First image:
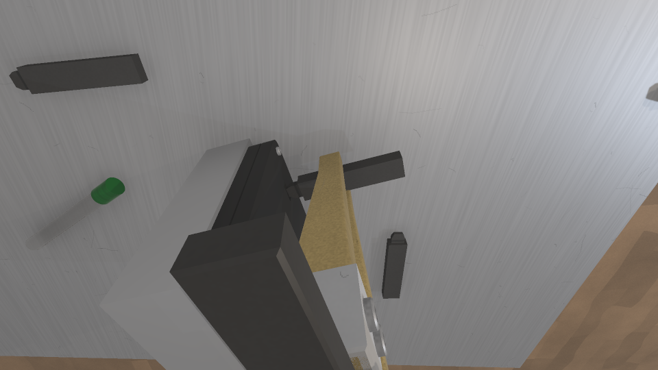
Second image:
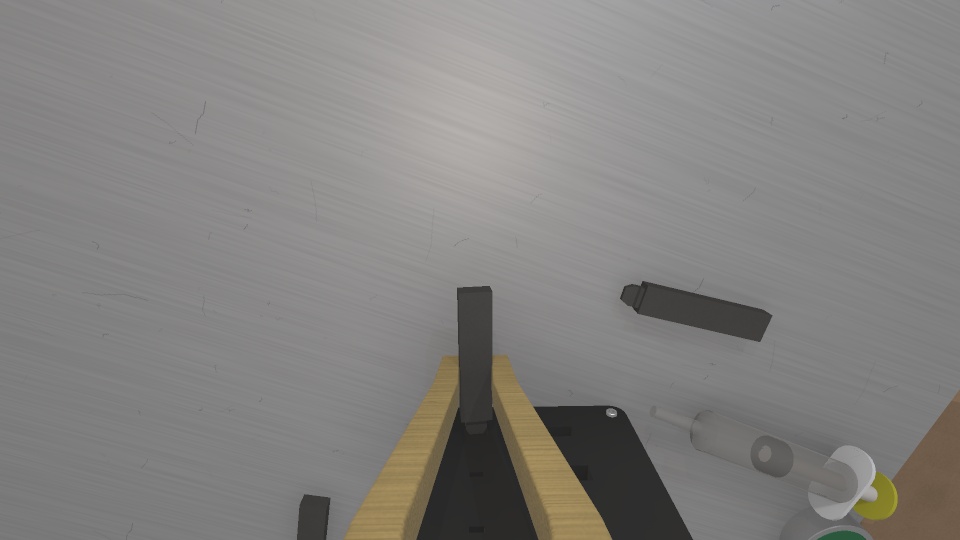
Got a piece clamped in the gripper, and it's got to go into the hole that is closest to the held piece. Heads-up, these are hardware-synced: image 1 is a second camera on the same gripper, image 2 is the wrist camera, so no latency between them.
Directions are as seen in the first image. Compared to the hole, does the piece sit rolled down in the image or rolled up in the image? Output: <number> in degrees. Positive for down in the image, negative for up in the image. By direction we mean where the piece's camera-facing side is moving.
7

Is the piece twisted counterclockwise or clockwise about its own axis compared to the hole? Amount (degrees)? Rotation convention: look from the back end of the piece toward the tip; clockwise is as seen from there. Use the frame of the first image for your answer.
7° counterclockwise

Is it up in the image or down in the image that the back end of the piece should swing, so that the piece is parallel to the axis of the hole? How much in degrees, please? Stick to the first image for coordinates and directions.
0°

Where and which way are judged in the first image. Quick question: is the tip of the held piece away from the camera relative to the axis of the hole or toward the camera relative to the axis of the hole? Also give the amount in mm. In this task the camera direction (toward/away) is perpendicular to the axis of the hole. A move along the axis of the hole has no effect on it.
0.1 mm away

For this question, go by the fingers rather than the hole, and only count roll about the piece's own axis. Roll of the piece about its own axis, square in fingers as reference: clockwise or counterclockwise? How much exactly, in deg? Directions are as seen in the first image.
7° counterclockwise

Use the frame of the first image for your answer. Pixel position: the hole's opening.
(287, 191)

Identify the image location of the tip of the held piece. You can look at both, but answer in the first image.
(288, 191)

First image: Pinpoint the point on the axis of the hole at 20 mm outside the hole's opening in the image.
(329, 181)

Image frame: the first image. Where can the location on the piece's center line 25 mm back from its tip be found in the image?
(340, 179)

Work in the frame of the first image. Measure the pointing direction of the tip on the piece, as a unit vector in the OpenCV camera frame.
[-0.96, 0.24, 0.13]

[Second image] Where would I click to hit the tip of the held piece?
(476, 432)

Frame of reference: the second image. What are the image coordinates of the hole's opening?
(475, 432)

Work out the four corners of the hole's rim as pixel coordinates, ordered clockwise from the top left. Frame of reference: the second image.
(463, 429), (487, 429), (488, 435), (463, 436)

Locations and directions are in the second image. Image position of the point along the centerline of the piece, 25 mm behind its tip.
(475, 368)

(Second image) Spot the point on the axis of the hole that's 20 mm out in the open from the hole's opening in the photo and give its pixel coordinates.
(475, 382)

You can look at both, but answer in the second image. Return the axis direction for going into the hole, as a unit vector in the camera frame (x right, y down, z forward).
[0.01, 0.95, 0.30]

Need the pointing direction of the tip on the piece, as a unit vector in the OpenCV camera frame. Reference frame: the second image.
[0.01, 0.95, 0.30]

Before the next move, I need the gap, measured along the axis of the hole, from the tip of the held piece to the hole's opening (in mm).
0.2

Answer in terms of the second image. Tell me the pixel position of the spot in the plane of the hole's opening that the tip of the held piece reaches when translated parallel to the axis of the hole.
(476, 432)

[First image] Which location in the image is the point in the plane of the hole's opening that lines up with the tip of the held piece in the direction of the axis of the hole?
(287, 191)

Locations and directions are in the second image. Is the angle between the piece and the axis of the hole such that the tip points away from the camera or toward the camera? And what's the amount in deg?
0°
